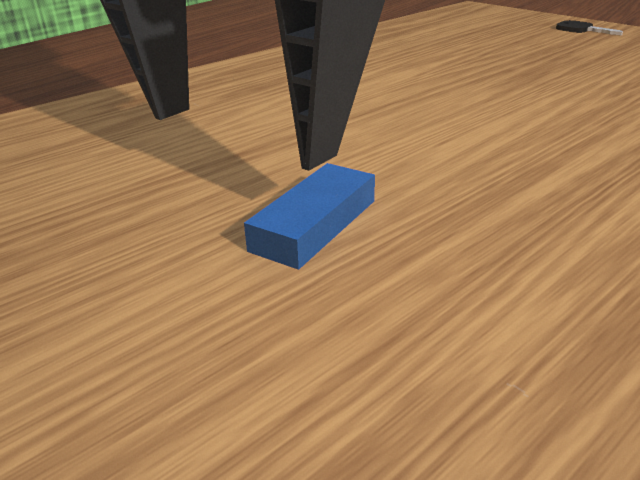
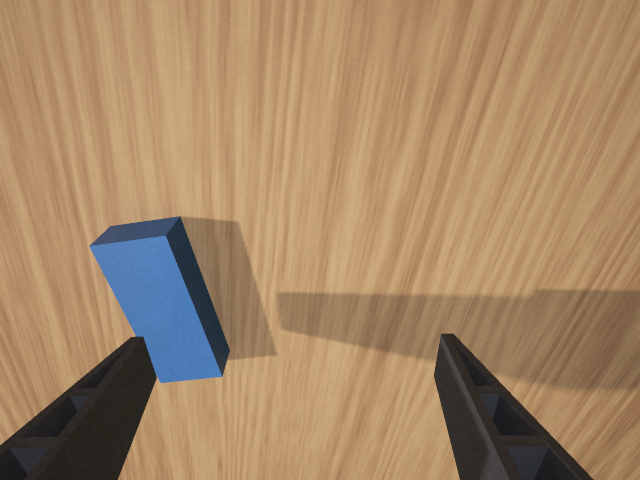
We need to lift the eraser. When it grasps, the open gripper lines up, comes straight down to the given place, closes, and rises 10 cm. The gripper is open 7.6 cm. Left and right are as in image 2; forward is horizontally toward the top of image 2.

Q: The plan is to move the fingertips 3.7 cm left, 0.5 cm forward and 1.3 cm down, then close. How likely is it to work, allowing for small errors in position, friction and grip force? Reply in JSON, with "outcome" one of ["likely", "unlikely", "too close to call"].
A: {"outcome": "too close to call"}

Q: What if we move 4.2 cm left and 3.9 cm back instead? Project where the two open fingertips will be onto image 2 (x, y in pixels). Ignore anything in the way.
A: (44, 445) and (283, 444)
